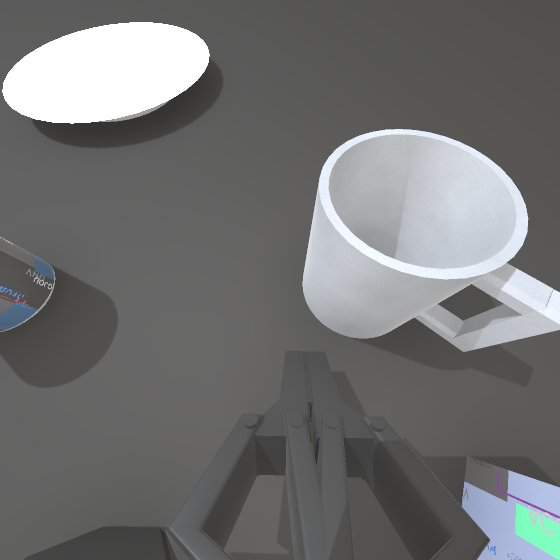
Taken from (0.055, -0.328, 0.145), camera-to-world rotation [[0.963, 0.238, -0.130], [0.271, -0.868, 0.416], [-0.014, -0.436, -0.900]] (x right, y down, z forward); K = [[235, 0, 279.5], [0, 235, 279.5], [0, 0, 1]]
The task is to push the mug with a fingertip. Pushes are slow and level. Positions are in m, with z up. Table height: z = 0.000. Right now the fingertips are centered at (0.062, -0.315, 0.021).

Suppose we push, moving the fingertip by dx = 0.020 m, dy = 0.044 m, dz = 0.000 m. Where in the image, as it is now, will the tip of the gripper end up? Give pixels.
(357, 298)

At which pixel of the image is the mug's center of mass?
(383, 264)

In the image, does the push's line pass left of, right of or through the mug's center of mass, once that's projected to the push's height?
Through it

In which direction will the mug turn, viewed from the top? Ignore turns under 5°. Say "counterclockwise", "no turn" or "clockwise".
no turn

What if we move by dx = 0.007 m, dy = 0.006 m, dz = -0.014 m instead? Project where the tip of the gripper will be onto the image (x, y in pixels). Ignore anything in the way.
(317, 363)

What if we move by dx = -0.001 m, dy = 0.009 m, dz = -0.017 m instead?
(303, 355)

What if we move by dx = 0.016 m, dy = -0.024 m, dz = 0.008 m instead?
(329, 438)

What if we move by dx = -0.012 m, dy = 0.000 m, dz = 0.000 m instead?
(280, 361)

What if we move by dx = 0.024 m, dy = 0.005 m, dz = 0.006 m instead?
(357, 370)

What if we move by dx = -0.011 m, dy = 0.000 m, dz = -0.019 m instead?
(283, 366)
